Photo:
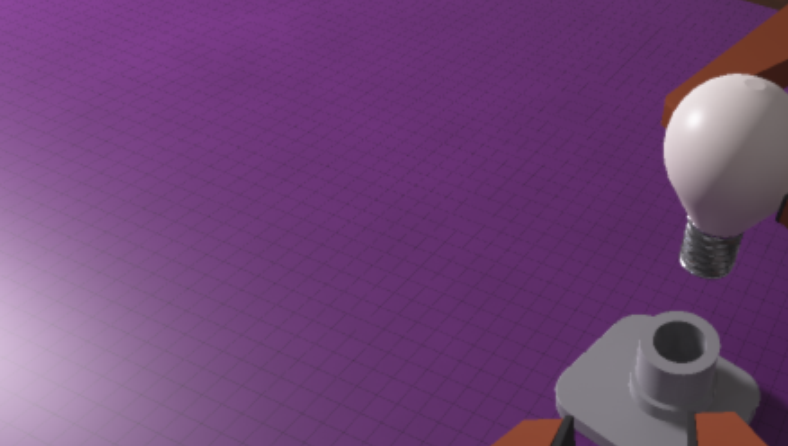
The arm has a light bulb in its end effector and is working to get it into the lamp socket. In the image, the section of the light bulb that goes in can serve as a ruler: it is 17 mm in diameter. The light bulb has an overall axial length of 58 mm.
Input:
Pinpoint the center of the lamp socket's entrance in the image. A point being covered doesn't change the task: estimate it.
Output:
(679, 341)

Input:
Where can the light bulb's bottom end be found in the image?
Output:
(705, 262)

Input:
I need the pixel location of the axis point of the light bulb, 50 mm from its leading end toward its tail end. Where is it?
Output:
(746, 113)

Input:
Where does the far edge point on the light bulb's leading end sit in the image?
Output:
(708, 246)

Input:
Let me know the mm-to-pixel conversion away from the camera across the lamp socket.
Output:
2.3

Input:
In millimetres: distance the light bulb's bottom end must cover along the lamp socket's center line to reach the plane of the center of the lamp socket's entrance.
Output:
33.6 mm

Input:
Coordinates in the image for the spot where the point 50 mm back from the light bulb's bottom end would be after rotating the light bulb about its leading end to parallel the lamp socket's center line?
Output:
(733, 117)

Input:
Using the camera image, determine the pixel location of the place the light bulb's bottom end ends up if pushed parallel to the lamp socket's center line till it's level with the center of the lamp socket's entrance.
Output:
(692, 333)

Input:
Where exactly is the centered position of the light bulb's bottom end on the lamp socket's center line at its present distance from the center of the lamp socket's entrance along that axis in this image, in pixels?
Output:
(692, 270)

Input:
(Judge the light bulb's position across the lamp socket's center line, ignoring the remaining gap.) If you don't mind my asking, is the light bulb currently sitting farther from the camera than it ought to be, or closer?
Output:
farther

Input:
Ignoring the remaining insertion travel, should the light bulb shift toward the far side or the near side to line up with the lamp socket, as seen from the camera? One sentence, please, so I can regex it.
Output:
It should shift toward the near side.

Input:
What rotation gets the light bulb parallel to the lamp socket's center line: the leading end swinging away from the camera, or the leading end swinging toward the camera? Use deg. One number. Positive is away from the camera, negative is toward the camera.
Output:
+3

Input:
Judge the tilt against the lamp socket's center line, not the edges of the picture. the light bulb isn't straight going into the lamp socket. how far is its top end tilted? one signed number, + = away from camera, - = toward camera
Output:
+3°

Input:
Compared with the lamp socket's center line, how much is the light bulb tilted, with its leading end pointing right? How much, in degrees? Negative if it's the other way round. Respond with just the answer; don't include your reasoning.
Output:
-3

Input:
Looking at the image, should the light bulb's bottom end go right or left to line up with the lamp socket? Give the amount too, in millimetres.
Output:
Left, 3.6 mm

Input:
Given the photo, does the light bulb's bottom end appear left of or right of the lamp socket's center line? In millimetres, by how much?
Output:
Right, 3.6 mm
